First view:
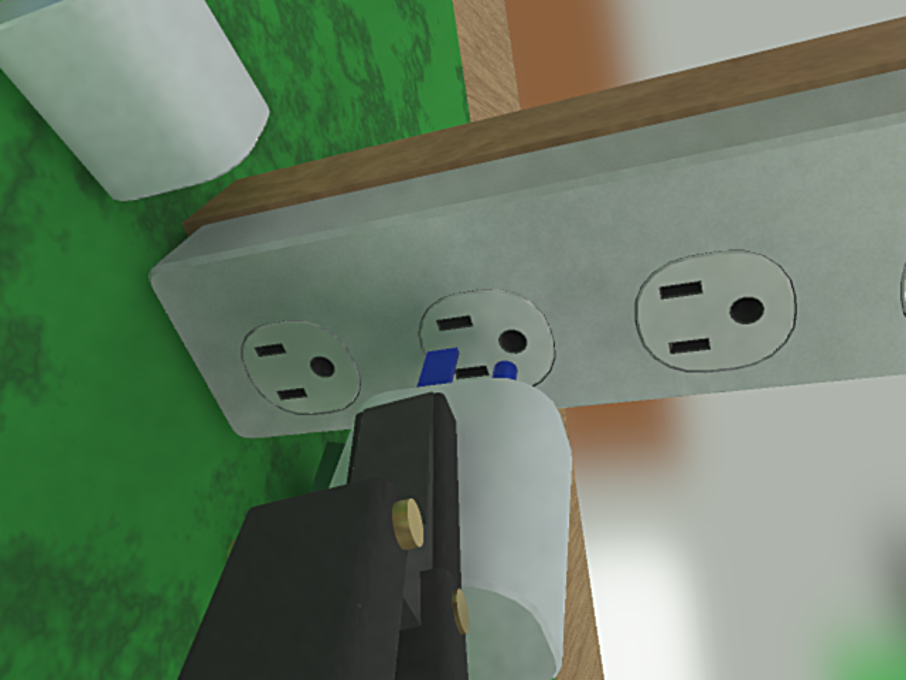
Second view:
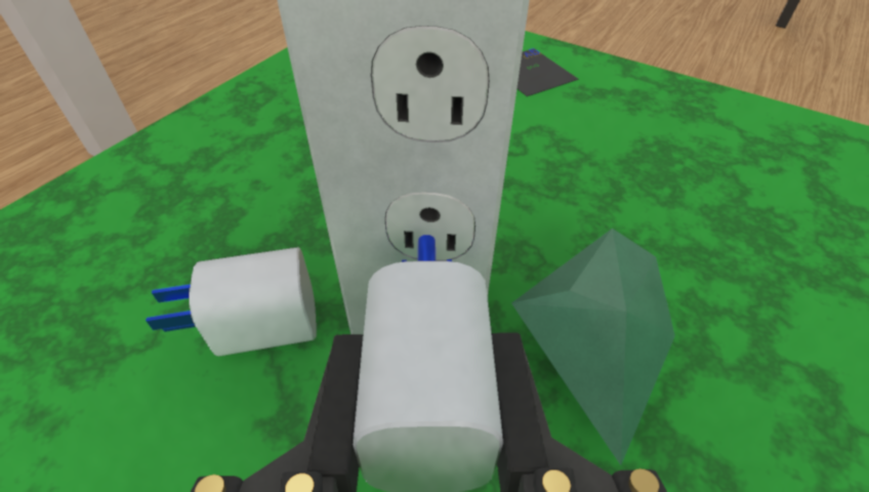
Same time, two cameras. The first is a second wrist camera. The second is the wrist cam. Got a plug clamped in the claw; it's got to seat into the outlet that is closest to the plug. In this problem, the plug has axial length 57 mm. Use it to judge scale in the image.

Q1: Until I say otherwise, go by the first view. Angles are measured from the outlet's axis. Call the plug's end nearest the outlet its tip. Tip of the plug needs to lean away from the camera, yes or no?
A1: Yes

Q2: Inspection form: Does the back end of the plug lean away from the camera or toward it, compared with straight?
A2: The back end leans 4° away from the camera.

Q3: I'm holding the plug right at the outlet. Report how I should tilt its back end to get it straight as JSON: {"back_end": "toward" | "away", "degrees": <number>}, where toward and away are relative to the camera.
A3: {"back_end": "toward", "degrees": 4}

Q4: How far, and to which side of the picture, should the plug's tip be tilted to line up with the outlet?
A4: 4° to the right

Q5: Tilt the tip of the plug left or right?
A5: Right

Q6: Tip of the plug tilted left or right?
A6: Left
